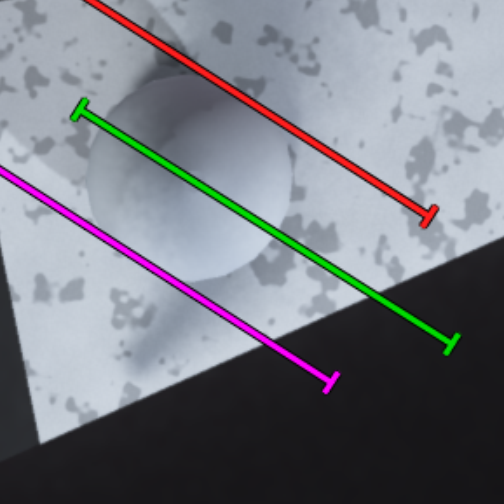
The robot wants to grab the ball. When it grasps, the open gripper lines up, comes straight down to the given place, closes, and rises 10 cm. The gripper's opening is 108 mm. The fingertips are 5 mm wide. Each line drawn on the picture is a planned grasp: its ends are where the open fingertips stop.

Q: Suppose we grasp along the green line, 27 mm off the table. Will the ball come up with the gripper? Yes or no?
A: Yes
